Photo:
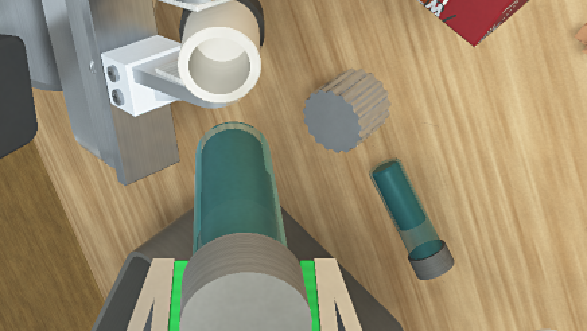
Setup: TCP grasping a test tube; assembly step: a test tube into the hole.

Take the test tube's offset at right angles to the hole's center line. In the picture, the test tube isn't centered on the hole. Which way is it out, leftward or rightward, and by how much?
Rightward, 3.8 mm
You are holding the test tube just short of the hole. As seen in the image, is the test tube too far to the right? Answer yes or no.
Yes
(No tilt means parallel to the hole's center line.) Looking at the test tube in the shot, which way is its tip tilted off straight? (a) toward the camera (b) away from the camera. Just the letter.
b
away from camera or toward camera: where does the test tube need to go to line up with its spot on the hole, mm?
away from camera, 2.0 mm
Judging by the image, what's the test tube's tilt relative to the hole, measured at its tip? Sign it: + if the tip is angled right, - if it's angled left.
-2.6°
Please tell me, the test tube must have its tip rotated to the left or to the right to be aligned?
To the right.
